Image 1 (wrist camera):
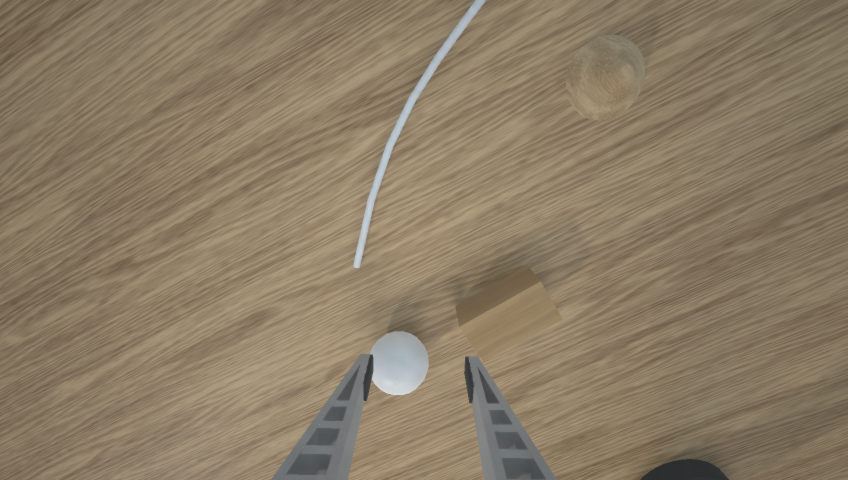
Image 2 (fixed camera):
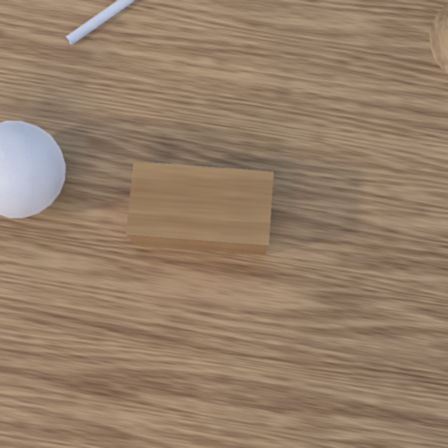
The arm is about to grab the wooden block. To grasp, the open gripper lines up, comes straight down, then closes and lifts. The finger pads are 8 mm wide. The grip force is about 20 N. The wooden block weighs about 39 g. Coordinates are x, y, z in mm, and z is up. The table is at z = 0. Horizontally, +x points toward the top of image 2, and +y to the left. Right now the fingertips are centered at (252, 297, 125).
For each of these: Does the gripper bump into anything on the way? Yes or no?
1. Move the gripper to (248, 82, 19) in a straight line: No
